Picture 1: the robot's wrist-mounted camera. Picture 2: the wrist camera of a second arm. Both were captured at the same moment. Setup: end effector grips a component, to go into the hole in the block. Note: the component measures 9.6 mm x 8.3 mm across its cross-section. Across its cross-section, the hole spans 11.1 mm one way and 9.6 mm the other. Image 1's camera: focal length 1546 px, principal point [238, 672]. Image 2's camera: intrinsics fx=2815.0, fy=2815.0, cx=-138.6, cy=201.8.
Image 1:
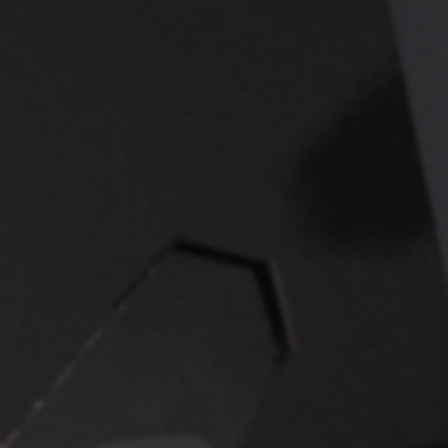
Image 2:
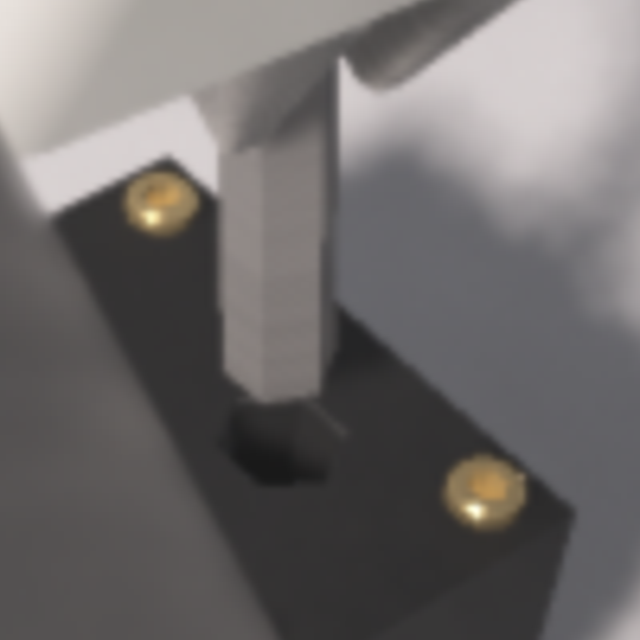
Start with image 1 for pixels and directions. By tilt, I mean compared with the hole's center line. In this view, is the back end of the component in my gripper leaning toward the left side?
Yes

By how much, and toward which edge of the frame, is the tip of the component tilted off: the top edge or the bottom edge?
2° toward the top edge

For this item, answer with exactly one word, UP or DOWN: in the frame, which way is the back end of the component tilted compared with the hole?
DOWN

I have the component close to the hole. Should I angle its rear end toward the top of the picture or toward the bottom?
Top

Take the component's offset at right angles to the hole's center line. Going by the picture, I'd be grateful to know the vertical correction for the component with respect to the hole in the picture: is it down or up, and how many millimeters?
Down, 1.7 mm

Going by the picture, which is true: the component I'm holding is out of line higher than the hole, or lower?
higher

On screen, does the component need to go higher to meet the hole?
No

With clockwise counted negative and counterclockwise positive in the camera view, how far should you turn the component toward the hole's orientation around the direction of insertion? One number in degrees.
-3°

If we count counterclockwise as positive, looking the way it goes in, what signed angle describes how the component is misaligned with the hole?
3°
